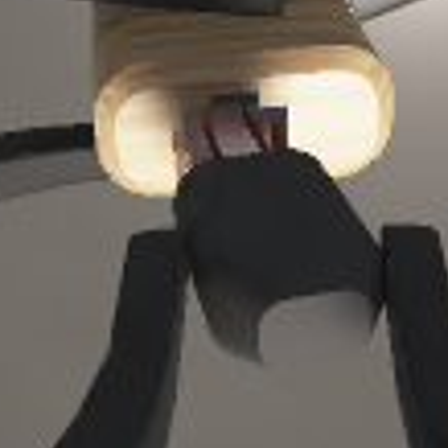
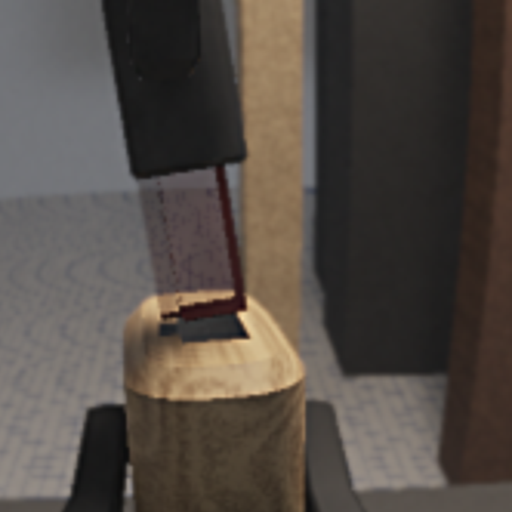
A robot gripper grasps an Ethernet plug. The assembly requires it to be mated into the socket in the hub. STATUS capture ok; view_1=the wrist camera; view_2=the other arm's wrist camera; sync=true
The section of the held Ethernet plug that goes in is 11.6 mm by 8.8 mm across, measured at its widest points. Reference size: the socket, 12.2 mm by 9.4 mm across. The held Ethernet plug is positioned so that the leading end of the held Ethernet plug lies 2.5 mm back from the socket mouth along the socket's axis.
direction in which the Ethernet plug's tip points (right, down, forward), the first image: [-0.20, -0.45, 0.87]
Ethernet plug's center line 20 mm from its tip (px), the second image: [180, 124]
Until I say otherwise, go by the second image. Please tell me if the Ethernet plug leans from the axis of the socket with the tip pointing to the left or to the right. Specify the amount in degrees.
right, 7°
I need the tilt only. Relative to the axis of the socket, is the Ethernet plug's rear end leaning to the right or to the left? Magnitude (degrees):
left, 7°
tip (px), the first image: [222, 148]
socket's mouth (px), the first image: [236, 137]
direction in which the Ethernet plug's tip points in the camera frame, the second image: [0.16, 0.94, 0.29]
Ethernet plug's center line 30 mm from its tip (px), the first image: [287, 274]
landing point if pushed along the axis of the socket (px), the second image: [212, 330]
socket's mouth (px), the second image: [211, 325]
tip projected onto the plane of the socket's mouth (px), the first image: [220, 138]
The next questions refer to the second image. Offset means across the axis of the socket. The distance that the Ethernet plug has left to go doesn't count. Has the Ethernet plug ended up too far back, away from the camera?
No
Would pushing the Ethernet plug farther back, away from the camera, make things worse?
No
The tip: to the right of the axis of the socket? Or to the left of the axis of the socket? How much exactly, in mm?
right, 0.1 mm
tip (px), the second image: [211, 308]
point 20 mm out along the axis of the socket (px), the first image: [260, 231]
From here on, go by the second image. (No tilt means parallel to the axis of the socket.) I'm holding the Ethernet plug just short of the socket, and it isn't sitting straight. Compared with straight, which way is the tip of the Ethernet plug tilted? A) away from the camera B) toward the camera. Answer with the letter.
B
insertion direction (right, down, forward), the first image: [-0.12, -0.56, 0.82]
